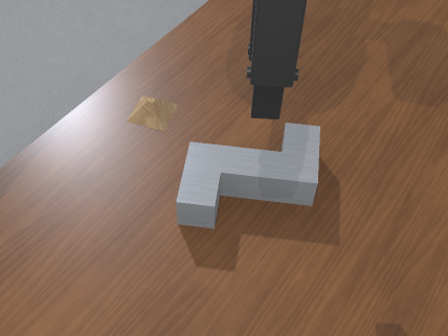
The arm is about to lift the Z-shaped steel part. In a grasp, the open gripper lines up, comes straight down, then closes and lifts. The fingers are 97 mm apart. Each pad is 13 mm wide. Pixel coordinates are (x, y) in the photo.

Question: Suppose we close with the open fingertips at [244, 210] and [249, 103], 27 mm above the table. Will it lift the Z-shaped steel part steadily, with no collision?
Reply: No.
